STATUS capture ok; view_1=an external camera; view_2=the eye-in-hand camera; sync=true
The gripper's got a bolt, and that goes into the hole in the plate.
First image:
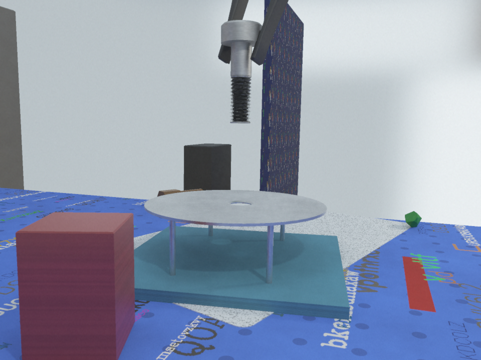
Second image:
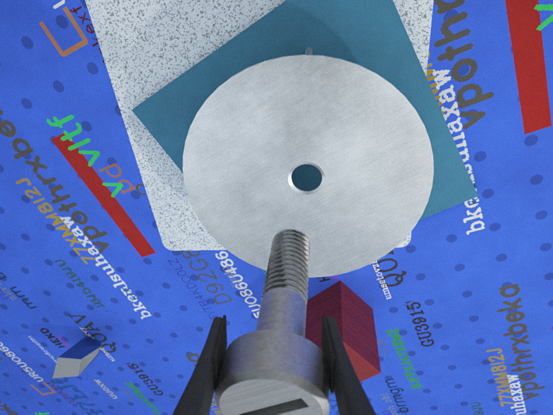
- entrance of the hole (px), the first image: (240, 202)
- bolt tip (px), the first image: (240, 123)
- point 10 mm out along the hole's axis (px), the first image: (240, 192)
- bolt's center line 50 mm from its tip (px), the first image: (241, 68)
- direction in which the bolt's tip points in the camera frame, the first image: [-0.02, 0.99, 0.13]
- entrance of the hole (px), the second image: (306, 178)
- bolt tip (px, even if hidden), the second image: (291, 243)
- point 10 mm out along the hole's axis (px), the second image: (305, 186)
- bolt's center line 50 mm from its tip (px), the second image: (282, 318)
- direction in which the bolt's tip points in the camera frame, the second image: [0.11, -0.54, 0.84]
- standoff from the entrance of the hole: 74.8 mm
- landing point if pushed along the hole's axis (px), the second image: (299, 175)
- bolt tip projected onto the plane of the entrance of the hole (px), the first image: (238, 202)
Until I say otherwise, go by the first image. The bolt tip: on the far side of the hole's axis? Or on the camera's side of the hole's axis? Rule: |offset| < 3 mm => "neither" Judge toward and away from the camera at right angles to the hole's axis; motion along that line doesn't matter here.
far side
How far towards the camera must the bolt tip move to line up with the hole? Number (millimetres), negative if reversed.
5.1
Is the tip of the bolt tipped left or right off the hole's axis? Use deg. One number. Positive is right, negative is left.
0
